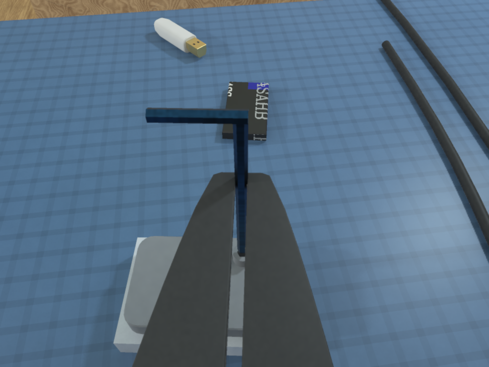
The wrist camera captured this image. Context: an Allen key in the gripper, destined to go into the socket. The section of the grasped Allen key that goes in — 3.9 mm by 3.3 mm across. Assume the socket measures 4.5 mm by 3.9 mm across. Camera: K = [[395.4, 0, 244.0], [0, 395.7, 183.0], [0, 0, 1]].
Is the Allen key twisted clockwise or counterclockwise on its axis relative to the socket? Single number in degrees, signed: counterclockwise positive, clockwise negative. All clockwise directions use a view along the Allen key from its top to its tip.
0.0

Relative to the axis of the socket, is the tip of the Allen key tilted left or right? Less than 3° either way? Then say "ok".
ok
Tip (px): [242, 249]
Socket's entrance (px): [242, 252]
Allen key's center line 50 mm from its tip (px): [241, 158]
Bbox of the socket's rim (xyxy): [237, 247, 248, 256]
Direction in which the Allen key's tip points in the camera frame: [0.00, 0.63, 0.78]
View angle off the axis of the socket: 28.9°
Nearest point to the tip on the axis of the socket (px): [242, 249]
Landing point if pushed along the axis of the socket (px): [242, 252]
